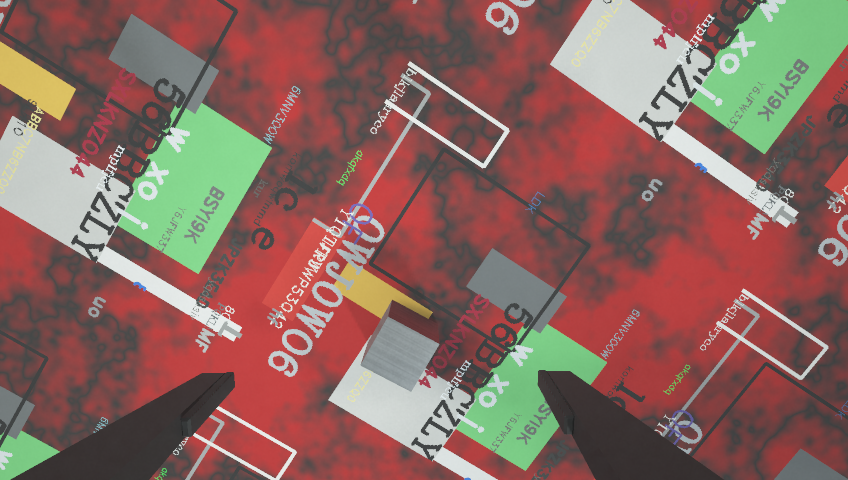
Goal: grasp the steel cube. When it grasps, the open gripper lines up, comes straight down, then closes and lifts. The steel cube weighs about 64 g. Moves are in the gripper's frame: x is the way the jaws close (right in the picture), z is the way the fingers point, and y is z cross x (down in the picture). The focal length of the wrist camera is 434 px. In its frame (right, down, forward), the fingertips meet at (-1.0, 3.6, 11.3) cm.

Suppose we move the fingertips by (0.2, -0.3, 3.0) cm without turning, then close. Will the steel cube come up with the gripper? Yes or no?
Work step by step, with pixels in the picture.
Open fingertips: (278, 326) and (518, 324)
Their height above the table: 2.5 cm
Way in: clear.
Between the pads: nothing. They close 0.5 cm short of it.
Answer: No
